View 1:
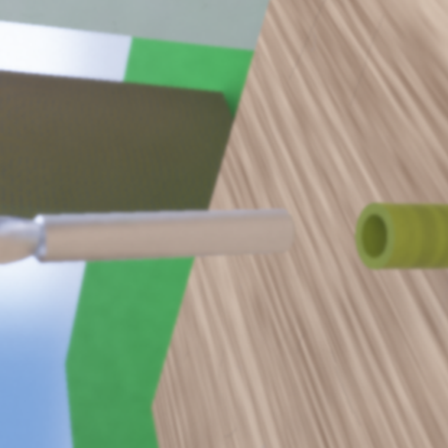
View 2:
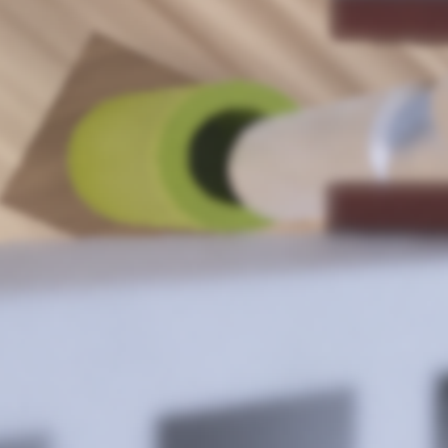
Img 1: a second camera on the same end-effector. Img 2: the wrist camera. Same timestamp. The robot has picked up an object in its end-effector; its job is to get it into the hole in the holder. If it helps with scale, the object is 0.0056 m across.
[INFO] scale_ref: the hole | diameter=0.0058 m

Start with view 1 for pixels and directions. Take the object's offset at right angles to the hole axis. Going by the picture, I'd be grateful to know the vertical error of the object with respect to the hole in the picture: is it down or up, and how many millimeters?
Up, 0.7 mm
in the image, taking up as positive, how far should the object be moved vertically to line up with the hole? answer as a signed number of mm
-0.7 mm
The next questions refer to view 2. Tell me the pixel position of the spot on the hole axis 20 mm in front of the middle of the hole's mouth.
(315, 155)
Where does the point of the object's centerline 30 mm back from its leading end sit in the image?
(422, 144)
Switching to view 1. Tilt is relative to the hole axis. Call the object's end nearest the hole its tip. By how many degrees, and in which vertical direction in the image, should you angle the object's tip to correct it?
2° down
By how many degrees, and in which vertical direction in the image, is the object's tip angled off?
2° up
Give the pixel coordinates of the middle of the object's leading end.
(286, 230)
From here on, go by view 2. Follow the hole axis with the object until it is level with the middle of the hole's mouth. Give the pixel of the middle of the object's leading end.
(236, 168)
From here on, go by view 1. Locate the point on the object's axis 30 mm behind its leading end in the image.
(57, 238)
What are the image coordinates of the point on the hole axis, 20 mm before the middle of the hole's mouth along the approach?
(235, 235)
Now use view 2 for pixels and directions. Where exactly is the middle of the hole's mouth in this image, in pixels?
(239, 156)
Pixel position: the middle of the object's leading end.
(283, 168)
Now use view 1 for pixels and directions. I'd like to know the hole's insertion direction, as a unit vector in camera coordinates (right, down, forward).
[0.95, 0.00, 0.32]
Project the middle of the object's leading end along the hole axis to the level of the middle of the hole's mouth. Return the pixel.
(374, 230)
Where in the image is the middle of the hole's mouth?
(374, 236)
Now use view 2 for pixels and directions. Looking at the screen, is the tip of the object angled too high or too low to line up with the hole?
Too low
